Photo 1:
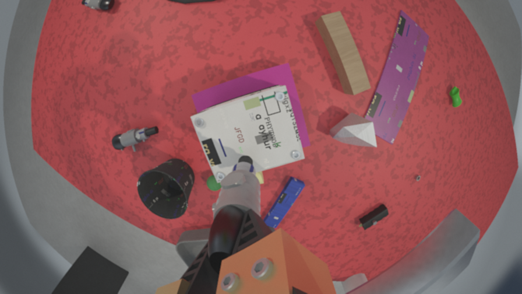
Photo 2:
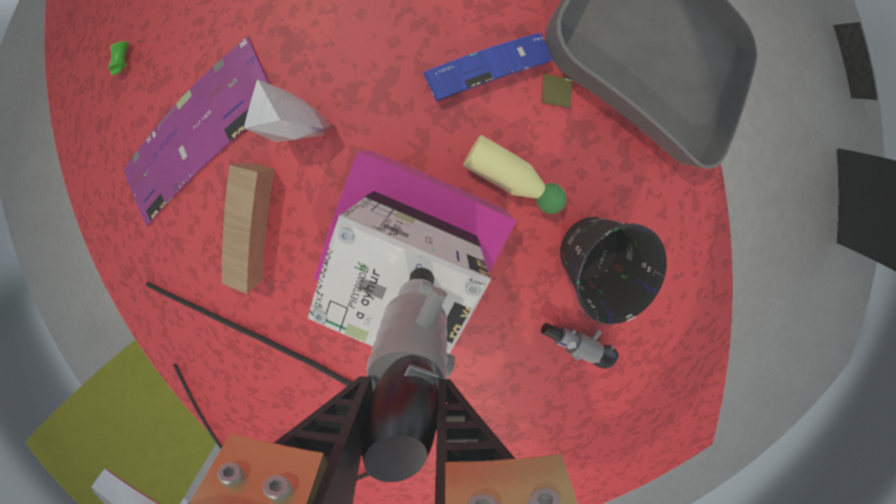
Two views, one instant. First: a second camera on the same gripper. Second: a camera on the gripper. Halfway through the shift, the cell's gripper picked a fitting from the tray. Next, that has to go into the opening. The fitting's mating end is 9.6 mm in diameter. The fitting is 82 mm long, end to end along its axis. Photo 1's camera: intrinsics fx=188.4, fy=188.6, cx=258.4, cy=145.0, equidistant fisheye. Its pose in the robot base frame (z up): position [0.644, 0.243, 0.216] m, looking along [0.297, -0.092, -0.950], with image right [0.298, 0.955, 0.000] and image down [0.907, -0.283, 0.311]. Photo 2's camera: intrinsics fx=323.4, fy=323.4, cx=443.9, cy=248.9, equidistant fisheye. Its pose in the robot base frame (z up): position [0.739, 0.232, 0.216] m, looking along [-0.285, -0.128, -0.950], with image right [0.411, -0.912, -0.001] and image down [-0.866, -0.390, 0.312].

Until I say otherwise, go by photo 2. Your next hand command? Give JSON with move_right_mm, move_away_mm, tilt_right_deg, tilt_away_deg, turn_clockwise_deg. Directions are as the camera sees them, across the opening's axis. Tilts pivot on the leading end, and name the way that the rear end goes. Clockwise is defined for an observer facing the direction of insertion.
{"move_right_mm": 0.0, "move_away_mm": 0.0, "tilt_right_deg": 0, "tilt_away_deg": 0, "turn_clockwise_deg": 0}
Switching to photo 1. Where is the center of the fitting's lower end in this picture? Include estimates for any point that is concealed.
(245, 162)
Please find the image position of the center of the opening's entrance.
(245, 162)
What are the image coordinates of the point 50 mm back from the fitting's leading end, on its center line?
(238, 207)
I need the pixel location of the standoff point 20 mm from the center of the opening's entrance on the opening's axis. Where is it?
(243, 175)
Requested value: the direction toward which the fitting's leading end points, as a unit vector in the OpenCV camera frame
[0.00, -0.31, 0.95]
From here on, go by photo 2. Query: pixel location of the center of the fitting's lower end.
(421, 279)
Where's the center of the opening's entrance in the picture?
(421, 279)
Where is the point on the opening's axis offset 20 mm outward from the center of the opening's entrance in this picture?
(417, 302)
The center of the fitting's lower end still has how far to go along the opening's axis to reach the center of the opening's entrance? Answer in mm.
0.2 mm
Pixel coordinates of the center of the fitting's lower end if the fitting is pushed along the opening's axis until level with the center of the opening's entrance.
(421, 279)
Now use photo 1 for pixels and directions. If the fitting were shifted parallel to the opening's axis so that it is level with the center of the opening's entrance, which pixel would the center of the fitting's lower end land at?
(245, 162)
